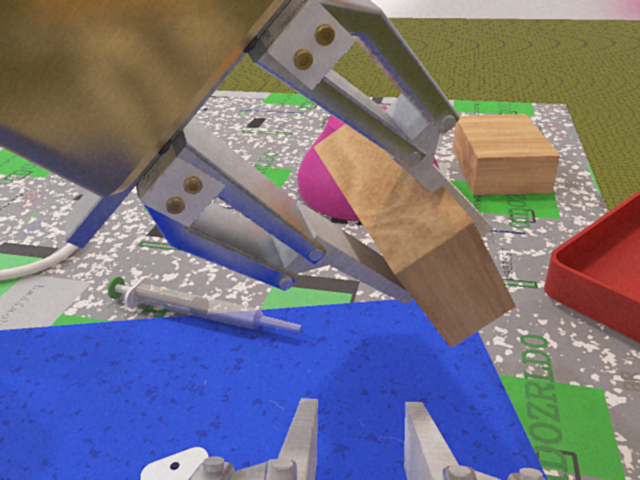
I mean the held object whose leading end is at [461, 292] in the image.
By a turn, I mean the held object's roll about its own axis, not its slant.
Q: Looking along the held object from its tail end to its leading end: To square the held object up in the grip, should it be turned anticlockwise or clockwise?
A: Clockwise
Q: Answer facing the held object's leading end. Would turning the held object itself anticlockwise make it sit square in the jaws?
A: Yes
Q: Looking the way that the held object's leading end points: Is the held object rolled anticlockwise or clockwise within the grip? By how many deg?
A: Anticlockwise, 14°
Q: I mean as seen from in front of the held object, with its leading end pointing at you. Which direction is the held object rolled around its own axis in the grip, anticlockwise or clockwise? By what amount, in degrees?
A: Clockwise, 14°
